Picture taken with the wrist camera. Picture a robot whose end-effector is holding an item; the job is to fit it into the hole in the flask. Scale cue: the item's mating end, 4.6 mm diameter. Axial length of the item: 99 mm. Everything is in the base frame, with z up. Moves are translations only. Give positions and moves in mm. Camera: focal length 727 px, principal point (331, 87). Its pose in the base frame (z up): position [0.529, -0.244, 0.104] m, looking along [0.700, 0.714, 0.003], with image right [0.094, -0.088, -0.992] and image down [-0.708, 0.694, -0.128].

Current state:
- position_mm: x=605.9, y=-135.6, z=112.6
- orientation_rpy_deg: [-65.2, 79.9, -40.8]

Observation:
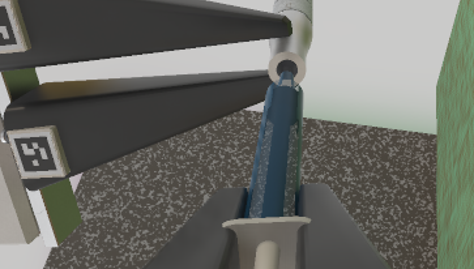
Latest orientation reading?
[-65.2, 79.9, -40.8]
